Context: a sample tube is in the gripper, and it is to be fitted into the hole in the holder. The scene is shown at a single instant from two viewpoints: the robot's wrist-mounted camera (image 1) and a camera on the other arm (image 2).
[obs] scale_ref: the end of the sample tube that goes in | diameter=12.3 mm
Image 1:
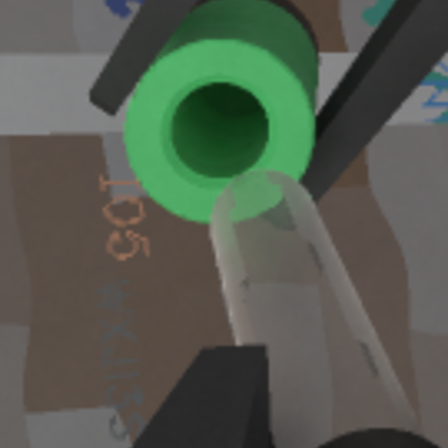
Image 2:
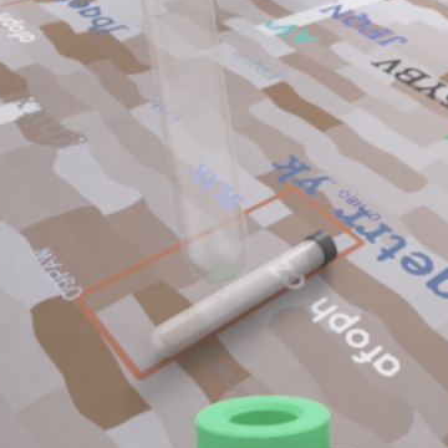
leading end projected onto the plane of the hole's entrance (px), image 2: [224, 416]
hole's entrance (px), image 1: [219, 132]
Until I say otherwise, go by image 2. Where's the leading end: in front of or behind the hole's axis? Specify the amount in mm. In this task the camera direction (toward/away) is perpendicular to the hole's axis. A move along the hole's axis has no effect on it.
in front, 0.7 mm
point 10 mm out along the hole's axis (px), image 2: [262, 360]
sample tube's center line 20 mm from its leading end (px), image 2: [204, 174]
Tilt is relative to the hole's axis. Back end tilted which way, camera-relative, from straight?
Toward the camera.
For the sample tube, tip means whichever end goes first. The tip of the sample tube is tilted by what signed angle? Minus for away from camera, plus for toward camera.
-4.3°
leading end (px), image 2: [220, 281]
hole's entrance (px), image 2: [263, 413]
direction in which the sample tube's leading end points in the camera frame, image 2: [0.14, 0.98, 0.11]
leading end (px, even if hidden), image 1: [258, 208]
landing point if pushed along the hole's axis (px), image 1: [268, 157]
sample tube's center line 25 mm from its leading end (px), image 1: [281, 275]
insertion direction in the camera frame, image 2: [0.02, 1.00, 0.02]
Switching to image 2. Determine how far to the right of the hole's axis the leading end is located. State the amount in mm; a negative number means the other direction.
-7.3
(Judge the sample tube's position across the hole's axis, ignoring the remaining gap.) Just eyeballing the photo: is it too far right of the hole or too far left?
It's too far left.
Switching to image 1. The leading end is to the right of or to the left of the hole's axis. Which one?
right
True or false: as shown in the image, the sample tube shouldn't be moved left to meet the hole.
False
